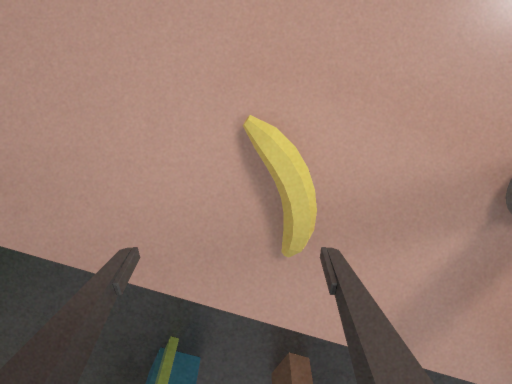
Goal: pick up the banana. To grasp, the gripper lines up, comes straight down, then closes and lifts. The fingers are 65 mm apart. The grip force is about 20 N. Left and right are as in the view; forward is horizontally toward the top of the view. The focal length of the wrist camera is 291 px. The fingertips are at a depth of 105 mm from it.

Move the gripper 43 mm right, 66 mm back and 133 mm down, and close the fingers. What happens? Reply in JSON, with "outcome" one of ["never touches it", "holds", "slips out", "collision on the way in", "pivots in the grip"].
{"outcome": "holds"}

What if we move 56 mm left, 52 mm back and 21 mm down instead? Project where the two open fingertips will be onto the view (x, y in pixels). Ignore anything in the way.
[65, 300] and [191, 300]

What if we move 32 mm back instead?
[154, 311] and [311, 311]
